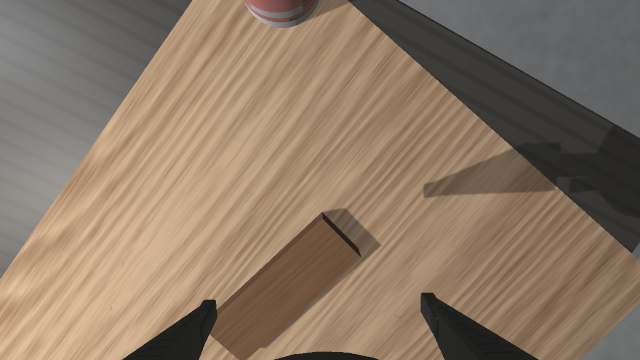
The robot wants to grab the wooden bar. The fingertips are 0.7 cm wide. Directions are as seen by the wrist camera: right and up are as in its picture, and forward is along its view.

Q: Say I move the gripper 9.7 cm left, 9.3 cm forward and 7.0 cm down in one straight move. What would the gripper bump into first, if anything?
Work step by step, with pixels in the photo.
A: Path of the gripper's tip: (319, 305) to (187, 353)
Height above the table: 12.7 cm to 4.6 cm
Nothing is in the way.
Answer: Nothing

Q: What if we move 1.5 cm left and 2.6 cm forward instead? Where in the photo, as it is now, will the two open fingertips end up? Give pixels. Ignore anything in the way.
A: (203, 290) and (377, 284)

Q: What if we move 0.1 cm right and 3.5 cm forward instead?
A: (238, 284) and (402, 278)

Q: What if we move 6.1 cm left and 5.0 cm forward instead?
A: (140, 276) and (294, 271)
